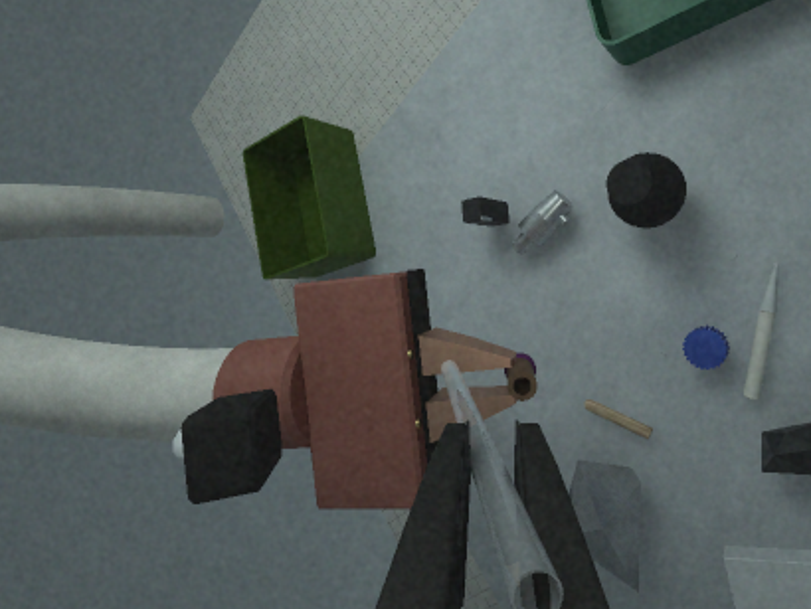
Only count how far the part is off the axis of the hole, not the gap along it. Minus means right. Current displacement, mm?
32.5 mm

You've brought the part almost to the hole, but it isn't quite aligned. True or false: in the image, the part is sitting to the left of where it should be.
True

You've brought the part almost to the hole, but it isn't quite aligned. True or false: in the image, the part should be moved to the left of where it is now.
False

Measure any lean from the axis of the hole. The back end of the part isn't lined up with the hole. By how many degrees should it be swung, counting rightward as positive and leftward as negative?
-11°

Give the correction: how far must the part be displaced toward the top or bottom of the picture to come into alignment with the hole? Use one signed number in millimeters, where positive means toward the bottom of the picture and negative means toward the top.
+8.8 mm

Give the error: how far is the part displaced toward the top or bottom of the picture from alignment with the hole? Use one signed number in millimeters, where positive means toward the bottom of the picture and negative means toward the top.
-8.8 mm

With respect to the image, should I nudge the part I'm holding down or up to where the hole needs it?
down
